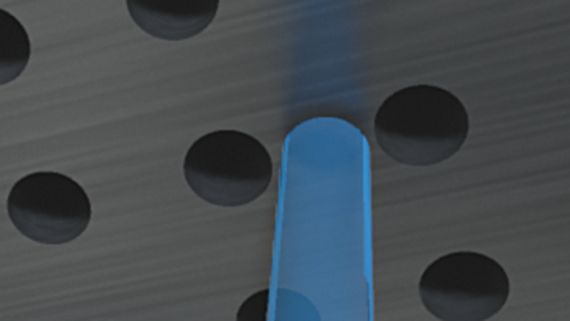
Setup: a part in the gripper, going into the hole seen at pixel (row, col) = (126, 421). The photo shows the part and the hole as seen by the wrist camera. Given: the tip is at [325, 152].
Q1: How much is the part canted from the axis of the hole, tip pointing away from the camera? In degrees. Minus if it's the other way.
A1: 1
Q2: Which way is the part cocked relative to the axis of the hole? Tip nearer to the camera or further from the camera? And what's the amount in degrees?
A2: 1° further
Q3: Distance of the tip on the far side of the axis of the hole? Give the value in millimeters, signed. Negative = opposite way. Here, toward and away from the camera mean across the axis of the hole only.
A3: 2
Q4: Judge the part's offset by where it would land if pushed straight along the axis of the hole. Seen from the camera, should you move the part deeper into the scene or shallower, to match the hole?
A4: Shallower
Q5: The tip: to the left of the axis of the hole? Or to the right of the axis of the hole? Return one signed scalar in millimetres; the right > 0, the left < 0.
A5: -12
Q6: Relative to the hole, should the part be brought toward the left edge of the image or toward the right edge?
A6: It should be brought toward the right edge.
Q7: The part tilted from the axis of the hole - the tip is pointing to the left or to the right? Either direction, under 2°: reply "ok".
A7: ok
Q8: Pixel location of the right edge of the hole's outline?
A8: [468, 122]
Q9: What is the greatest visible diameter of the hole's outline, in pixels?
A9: 95
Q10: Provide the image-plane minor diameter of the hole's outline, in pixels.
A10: 81
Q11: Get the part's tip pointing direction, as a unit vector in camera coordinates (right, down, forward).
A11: [0.20, -0.46, 0.86]
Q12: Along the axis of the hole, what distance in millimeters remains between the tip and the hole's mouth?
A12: 2 mm
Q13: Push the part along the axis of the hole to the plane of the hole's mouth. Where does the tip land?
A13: [325, 145]
